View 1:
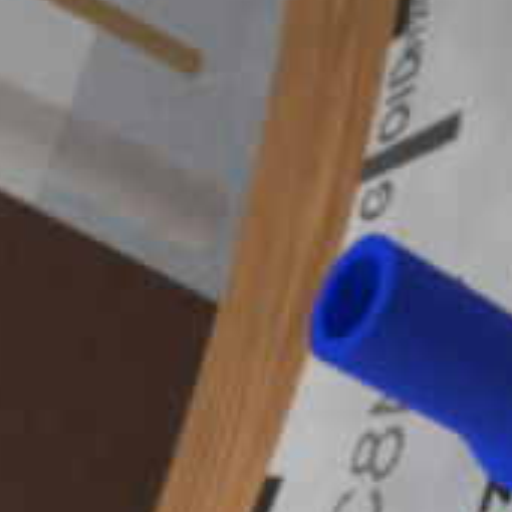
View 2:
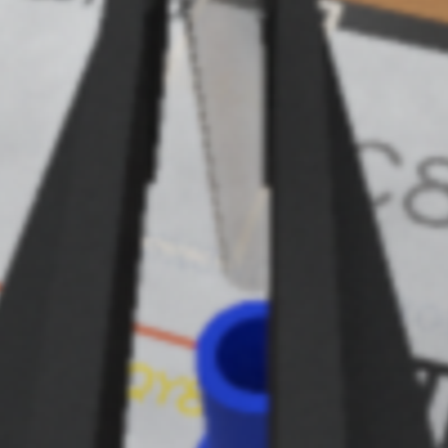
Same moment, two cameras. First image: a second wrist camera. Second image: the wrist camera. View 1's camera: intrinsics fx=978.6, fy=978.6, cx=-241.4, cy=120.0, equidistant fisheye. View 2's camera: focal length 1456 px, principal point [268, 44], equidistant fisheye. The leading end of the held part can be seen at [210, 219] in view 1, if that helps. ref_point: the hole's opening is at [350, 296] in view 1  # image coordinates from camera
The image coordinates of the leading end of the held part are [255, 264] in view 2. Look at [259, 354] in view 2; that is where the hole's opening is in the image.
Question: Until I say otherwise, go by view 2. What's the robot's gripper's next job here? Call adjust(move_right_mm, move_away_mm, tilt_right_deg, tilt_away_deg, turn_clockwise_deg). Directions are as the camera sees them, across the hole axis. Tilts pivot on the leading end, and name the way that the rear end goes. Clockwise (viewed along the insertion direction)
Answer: adjust(-0.4, -0.5, 2, -1, 0)
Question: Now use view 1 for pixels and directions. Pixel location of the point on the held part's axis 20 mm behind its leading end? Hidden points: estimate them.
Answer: [88, 159]
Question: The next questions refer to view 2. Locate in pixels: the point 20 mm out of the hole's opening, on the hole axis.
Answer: [254, 288]
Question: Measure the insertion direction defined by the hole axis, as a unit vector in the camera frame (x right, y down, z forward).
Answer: [0.03, 0.66, 0.75]
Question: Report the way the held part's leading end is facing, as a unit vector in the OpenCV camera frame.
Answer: [0.06, 0.67, 0.74]
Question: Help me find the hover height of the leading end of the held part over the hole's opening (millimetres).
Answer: 25.7
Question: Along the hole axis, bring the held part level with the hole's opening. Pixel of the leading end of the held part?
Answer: [261, 351]
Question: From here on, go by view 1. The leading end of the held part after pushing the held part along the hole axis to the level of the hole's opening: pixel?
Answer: [348, 296]
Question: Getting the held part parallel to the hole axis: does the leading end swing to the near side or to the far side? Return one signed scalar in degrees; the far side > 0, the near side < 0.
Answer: 0
